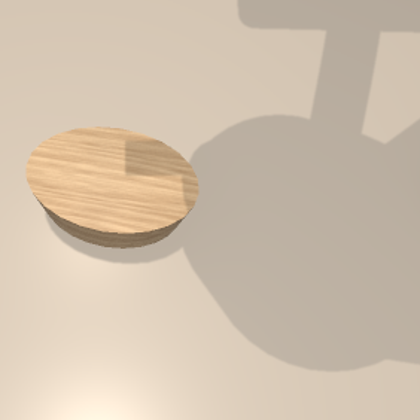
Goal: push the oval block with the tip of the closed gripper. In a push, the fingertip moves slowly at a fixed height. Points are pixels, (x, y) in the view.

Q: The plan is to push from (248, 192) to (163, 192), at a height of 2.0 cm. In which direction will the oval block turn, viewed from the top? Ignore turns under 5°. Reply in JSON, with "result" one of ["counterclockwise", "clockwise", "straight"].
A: {"result": "straight"}

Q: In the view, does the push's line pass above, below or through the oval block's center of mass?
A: Through it

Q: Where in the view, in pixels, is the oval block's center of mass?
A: (112, 194)

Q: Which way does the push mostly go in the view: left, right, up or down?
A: left
